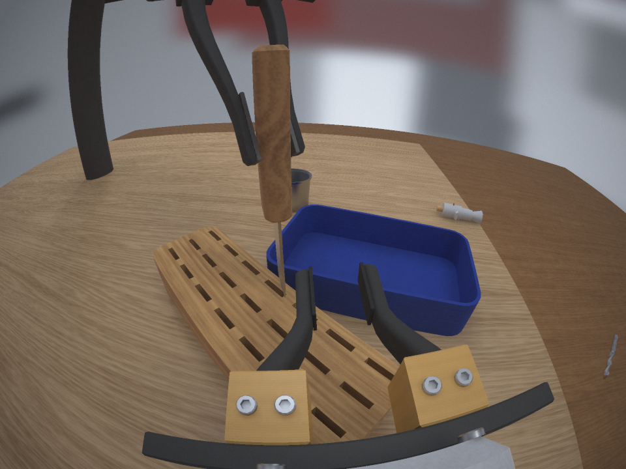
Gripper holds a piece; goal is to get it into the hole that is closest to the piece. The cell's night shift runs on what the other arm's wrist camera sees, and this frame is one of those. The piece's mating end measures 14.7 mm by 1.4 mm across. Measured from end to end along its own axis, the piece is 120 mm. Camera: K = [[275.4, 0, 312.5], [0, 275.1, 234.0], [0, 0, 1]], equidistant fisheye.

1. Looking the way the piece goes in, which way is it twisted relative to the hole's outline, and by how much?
Clockwise, 29°
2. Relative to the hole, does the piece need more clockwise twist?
No.
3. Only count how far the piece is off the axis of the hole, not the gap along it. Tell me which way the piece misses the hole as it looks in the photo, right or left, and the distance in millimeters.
Right, 4.2 millimeters
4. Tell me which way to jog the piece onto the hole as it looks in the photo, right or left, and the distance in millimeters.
Left, 4.2 millimeters
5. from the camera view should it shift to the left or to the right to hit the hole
to the left
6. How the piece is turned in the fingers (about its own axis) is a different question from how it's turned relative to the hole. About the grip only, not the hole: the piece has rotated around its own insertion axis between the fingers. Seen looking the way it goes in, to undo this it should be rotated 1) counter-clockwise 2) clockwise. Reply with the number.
1
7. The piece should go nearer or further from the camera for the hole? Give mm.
Further, 2.5 mm.
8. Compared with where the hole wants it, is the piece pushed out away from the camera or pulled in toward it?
Pulled in
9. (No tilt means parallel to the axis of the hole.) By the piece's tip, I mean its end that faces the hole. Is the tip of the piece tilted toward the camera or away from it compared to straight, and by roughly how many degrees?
Away from the camera, 3°
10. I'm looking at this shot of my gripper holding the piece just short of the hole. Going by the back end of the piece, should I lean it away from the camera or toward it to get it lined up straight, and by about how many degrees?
Away from the camera, 3°
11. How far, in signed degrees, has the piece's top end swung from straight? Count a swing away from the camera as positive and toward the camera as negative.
-3°
